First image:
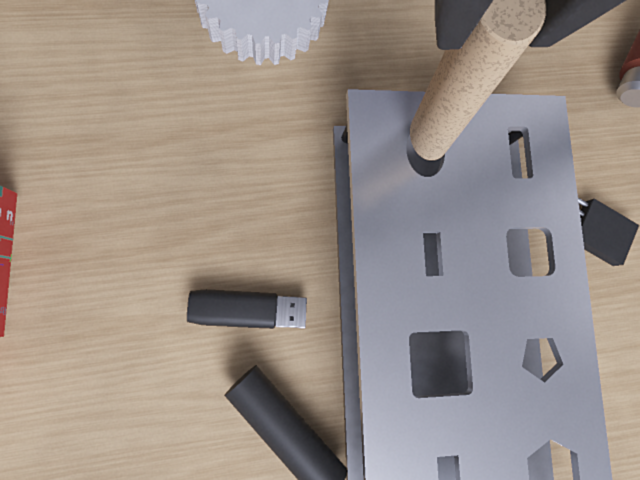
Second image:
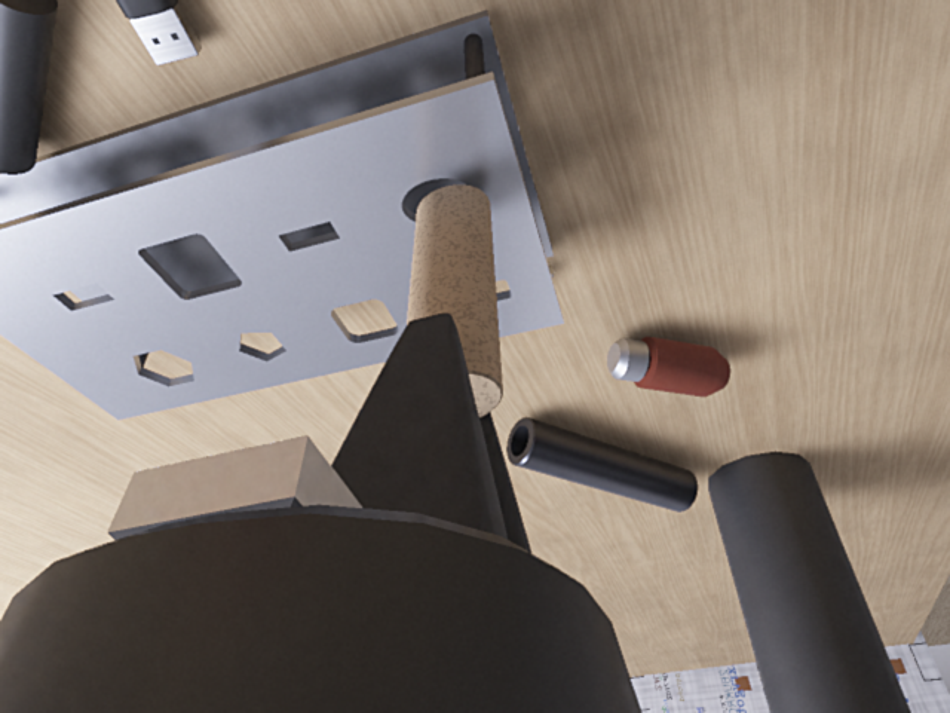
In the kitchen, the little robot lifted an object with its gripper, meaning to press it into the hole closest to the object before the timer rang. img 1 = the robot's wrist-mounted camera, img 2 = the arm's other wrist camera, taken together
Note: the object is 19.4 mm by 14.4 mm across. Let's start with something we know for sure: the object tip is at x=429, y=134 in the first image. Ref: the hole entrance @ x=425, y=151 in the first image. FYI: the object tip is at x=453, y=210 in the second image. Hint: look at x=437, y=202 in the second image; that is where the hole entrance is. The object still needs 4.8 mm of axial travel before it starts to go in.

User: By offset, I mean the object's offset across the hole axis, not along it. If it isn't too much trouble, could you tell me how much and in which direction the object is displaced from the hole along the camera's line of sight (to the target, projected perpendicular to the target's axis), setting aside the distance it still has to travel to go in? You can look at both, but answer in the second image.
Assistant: 1.4 mm toward the camera

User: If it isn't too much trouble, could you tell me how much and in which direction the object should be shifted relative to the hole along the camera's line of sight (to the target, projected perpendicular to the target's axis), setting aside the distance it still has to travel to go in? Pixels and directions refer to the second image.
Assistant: 1.4 mm away from the camera

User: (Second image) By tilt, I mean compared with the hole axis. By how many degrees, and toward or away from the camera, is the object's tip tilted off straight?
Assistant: 7 degrees, away from the camera.

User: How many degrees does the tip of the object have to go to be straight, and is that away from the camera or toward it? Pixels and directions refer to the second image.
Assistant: 7°, toward the camera

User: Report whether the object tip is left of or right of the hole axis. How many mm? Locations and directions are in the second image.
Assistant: right, 4.1 mm

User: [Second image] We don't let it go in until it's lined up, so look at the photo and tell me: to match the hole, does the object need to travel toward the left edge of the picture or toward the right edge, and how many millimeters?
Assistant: Toward the left edge, 4.1 mm
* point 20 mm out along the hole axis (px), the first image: x=448, y=129
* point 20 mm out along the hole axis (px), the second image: x=437, y=253
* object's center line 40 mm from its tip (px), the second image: x=452, y=308
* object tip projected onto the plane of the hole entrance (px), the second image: x=453, y=198
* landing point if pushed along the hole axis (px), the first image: x=424, y=139

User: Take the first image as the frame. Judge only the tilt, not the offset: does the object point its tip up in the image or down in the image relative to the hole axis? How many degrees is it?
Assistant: down, 1°

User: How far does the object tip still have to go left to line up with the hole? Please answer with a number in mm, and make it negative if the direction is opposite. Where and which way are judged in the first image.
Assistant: -0.1
